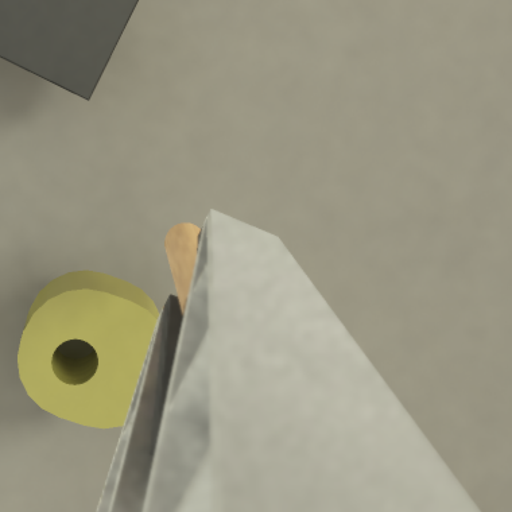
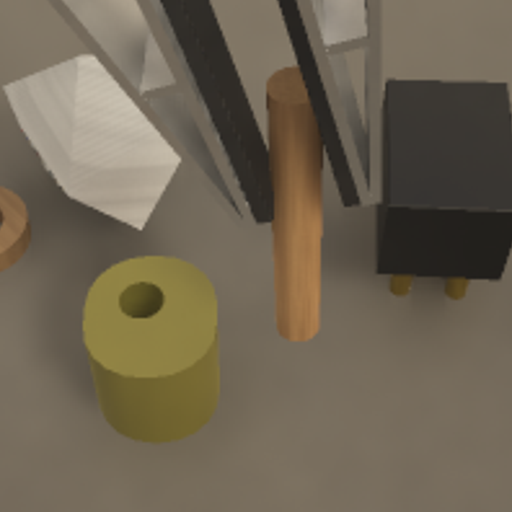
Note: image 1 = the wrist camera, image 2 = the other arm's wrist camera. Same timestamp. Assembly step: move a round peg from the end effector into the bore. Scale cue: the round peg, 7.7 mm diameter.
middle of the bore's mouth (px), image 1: (74, 362)
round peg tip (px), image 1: (185, 243)
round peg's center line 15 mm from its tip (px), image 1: (190, 258)
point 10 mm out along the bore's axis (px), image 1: (74, 374)
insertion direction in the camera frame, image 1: [-0.14, -0.05, 0.99]
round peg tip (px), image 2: (297, 324)
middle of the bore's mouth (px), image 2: (141, 300)
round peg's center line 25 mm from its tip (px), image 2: (296, 230)
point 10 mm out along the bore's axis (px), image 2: (136, 267)
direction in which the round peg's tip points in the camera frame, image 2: [0.12, 0.58, 0.80]
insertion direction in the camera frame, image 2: [0.07, 0.58, 0.81]
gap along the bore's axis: 6.2 mm
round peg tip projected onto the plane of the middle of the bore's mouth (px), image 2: (296, 344)
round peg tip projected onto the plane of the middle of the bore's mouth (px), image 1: (182, 239)
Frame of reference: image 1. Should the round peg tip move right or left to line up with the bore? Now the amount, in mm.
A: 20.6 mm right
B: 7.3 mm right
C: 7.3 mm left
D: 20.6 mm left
D
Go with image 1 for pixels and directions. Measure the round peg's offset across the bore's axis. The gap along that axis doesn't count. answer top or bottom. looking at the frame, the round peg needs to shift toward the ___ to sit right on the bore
bottom
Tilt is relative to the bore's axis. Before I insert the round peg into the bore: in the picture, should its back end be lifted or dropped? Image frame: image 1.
Lifted
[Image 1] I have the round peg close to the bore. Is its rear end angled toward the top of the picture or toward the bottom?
Bottom
